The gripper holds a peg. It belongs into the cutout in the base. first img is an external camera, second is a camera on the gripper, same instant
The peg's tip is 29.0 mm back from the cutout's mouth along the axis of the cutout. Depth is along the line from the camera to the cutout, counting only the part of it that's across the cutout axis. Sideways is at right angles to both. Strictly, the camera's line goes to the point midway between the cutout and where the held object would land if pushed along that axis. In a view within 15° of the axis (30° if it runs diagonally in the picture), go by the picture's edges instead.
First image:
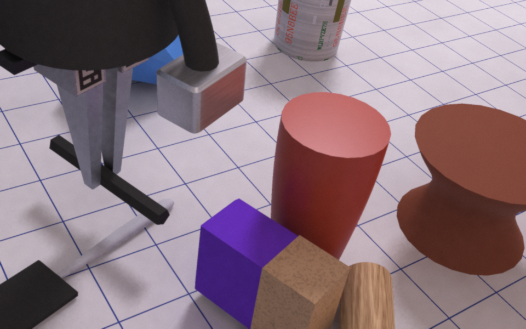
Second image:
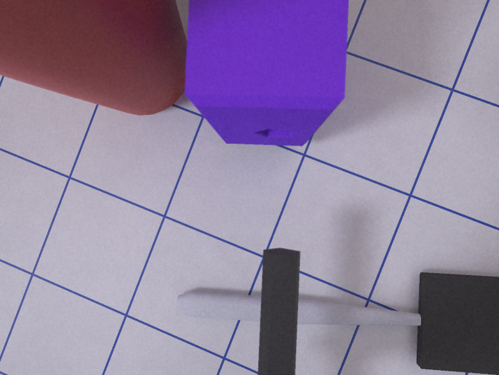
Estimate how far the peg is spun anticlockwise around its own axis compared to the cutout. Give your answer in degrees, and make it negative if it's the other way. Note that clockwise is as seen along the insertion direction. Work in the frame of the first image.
+14
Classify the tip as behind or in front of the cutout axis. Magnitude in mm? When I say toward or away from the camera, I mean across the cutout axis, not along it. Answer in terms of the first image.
in front, 4.1 mm
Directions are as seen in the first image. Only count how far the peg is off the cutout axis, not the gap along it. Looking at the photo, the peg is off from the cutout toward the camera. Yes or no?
Yes
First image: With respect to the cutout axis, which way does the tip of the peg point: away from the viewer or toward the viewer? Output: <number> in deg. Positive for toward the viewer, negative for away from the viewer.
0
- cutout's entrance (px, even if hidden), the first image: (210, 248)
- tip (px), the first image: (163, 217)
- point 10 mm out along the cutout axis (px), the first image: (195, 237)
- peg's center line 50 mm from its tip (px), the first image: (96, 170)
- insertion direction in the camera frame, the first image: [0.78, 0.47, -0.41]
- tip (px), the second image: (282, 251)
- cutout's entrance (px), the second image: (274, 133)
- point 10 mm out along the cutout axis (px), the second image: (272, 173)
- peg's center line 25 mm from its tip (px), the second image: (278, 355)
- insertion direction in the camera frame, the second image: [0.04, -1.00, 0.01]
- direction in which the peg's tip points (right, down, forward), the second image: [0.04, -1.00, 0.01]
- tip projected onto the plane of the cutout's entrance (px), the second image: (287, 131)
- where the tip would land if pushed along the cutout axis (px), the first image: (206, 247)
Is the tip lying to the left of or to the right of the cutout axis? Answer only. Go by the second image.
right
